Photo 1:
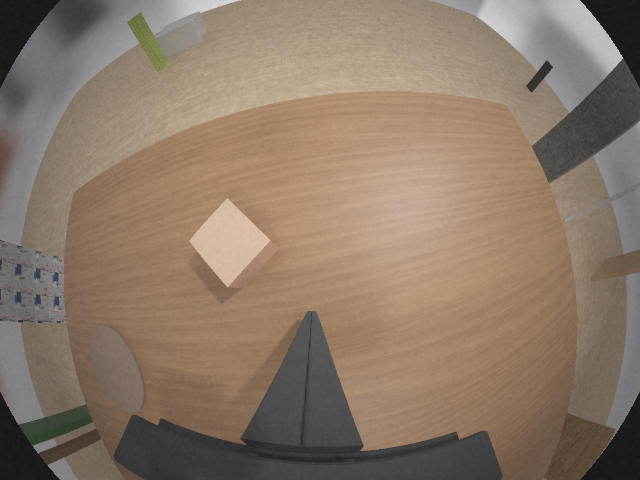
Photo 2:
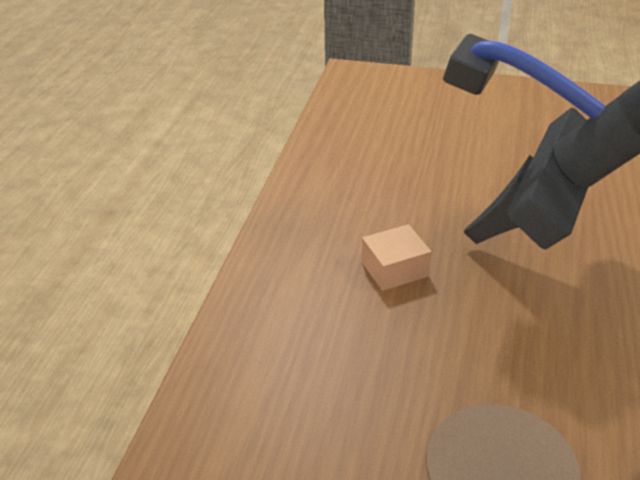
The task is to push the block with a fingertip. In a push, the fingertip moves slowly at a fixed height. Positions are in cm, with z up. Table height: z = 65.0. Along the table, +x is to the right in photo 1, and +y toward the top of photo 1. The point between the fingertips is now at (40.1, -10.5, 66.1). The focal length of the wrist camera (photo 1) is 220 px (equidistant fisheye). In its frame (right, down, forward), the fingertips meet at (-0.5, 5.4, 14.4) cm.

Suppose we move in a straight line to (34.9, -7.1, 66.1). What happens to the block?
It slides, and turns clockwise by about 10° (seen from above).

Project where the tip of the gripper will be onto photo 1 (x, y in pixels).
(240, 268)

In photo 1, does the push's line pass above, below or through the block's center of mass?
Below it
